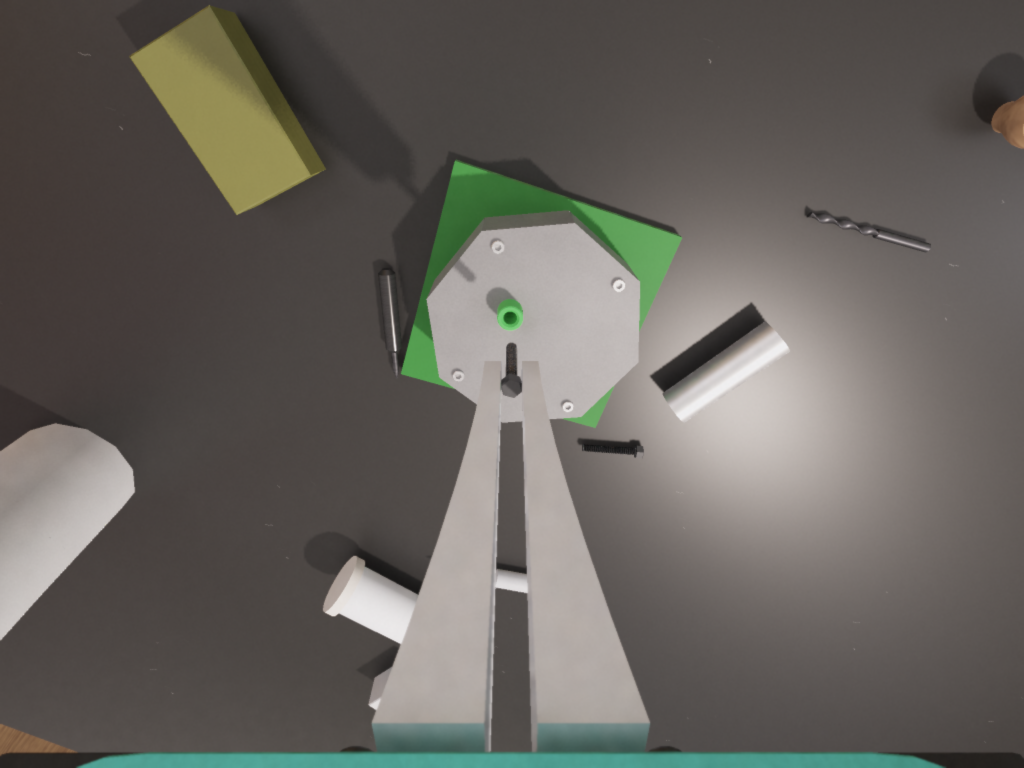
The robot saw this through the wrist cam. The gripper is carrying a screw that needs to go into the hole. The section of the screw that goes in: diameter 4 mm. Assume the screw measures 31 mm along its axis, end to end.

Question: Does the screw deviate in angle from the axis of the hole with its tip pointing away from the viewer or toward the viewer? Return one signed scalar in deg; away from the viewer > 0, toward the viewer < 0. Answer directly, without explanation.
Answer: -1

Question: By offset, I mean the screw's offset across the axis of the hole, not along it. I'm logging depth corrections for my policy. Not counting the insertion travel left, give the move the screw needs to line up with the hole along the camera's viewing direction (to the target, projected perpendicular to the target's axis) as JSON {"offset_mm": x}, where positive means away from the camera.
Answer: {"offset_mm": -3}

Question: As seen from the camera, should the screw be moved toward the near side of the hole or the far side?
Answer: near
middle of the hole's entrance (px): (510, 318)
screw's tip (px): (511, 347)
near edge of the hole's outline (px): (510, 312)
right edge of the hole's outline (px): (517, 318)
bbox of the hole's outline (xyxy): [503, 312, 517, 325]
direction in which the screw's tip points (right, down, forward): [0.00, -0.47, 0.88]
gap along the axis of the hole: 19 mm
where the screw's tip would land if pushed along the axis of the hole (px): (511, 326)
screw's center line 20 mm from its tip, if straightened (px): (511, 372)
